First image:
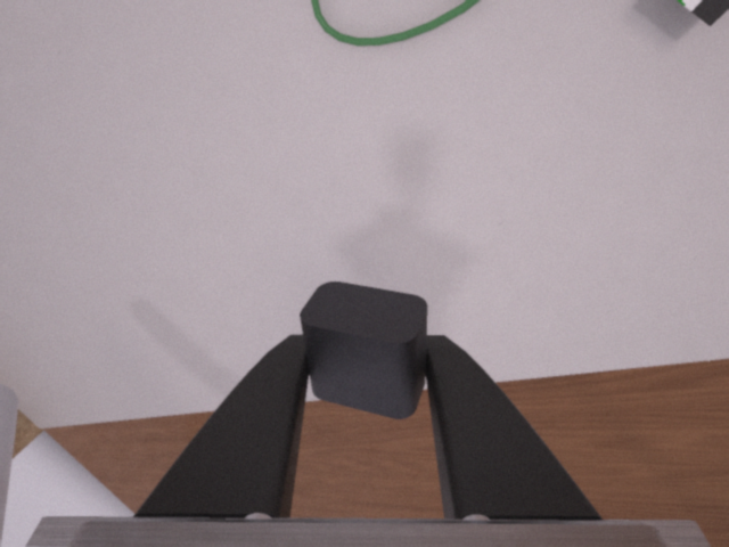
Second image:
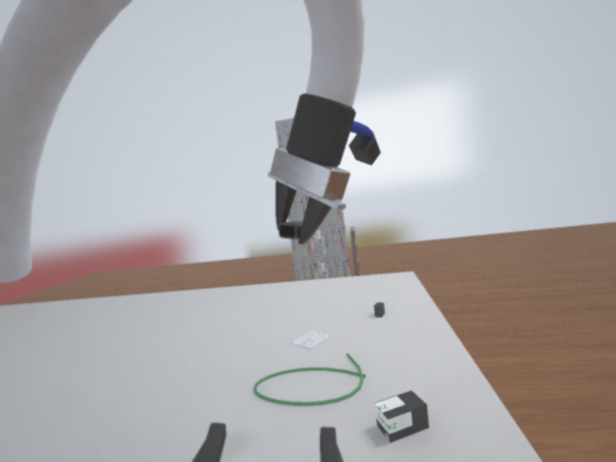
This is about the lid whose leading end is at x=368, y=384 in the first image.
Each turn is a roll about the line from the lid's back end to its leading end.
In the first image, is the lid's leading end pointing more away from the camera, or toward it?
Away
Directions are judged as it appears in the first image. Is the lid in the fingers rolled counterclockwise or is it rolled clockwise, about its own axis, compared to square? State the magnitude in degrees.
Clockwise, 20°
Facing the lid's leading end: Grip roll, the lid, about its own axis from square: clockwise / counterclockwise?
Counterclockwise
